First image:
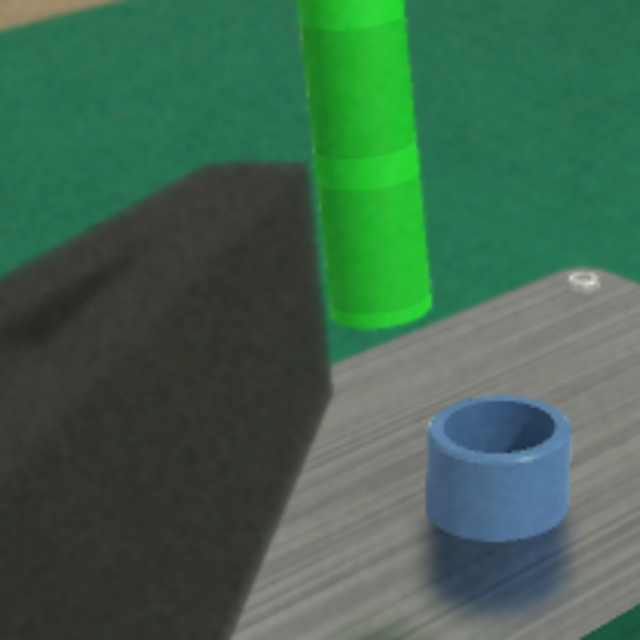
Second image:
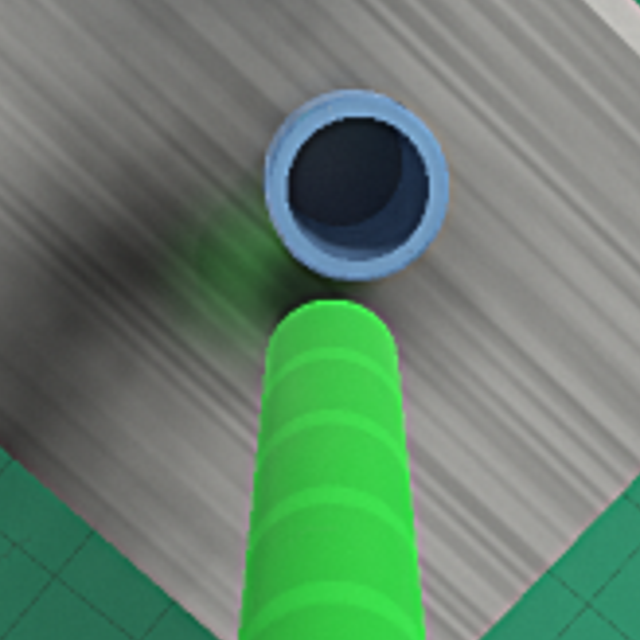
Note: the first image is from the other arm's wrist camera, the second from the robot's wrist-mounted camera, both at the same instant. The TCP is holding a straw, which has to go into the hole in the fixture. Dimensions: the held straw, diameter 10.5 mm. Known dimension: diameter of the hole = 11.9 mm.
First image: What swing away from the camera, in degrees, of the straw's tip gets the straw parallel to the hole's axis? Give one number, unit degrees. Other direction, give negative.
+3
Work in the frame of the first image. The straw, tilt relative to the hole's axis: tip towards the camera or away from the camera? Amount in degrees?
towards, 3°
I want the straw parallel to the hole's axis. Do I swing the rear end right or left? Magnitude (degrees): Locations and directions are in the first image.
right, 6°
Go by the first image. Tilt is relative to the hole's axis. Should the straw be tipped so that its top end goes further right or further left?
right
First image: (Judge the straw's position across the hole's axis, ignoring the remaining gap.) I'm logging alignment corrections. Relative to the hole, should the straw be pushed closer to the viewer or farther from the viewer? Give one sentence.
It should be pushed closer to the viewer.
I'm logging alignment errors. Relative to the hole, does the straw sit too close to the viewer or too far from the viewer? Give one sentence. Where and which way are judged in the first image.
It sits too far from the viewer.
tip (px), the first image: (381,309)
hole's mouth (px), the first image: (499,426)
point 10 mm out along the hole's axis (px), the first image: (501,342)
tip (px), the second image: (331,364)
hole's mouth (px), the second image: (358,189)
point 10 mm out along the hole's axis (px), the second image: (365,199)
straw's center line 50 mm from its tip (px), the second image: (331,570)
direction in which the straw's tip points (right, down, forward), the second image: [0.00, -0.35, 0.94]
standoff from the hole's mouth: 12 mm
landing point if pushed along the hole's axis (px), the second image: (324,342)
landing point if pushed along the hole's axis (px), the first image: (380,413)
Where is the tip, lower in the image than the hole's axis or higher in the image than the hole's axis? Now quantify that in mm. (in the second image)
lower, 13 mm
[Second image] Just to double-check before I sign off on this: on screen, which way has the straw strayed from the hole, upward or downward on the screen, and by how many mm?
Downward, 13 mm
